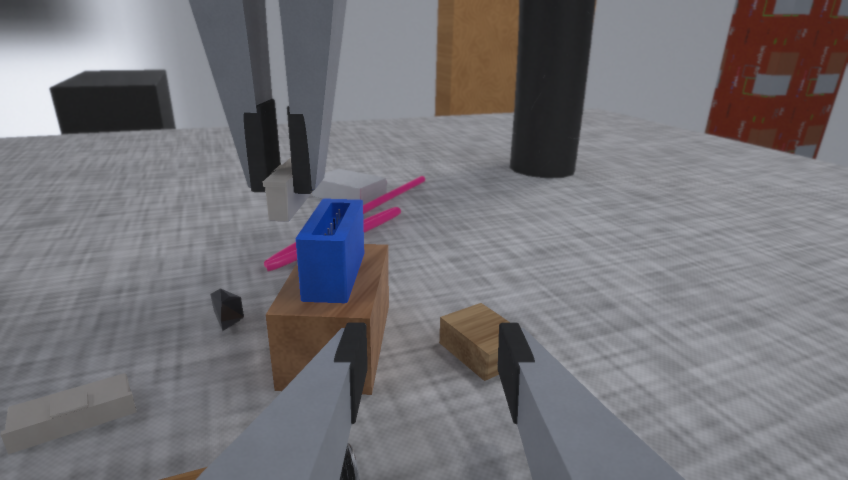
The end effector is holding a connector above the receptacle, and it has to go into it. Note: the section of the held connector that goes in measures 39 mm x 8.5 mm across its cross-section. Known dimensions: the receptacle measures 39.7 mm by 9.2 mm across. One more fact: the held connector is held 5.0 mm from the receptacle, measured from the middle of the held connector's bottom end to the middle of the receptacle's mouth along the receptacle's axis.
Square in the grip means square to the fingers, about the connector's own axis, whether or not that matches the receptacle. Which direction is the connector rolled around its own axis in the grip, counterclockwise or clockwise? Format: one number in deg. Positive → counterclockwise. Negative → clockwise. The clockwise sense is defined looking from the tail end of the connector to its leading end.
0
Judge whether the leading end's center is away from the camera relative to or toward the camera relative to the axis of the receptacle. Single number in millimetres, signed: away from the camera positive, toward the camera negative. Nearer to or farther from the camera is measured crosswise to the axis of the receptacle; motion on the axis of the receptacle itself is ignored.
5
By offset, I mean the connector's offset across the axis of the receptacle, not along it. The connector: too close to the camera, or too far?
Too far
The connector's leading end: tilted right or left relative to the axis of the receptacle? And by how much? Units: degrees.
0°
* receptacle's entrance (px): [332, 217]
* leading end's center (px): [292, 205]
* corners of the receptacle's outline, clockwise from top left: [331, 202], [350, 202], [333, 235], [311, 234]
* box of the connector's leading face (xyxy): [268, 191, 313, 221]
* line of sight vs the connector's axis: 71°
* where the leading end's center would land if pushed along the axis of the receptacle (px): [293, 216]
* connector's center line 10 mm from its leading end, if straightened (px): [290, 182]
